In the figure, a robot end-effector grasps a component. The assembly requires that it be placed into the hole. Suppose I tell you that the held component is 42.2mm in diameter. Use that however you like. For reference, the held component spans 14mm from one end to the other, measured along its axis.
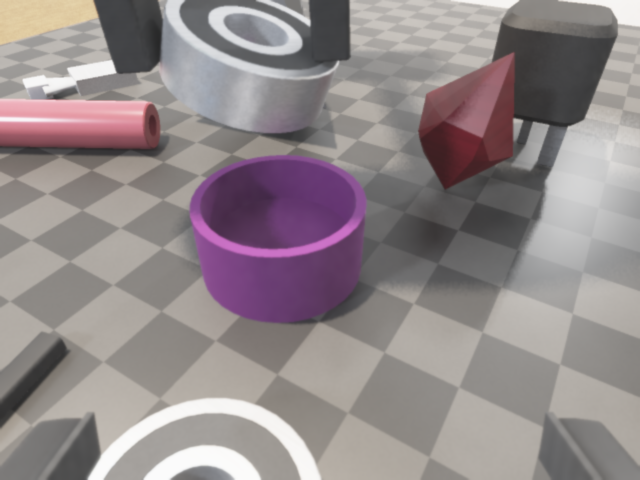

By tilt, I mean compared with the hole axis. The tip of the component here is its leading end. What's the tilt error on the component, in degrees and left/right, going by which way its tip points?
17° left
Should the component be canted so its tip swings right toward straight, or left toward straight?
Right
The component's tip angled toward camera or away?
away
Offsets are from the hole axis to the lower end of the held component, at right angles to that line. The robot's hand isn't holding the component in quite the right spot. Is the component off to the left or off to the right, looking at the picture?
It's off to the left.
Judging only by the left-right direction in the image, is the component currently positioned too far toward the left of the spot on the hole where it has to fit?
Yes
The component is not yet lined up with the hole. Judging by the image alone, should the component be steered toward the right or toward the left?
Toward the right
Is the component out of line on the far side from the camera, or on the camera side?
On the far side from the camera, 15 mm.
